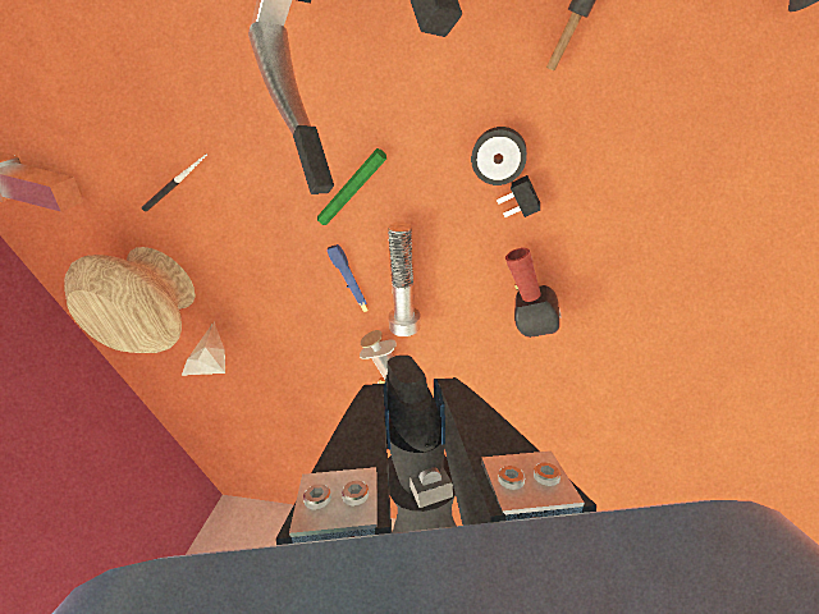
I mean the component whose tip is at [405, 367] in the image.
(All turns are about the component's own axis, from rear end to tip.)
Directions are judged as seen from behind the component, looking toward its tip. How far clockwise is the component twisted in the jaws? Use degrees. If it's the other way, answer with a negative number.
+12
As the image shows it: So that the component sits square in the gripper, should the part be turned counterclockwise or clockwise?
Clockwise
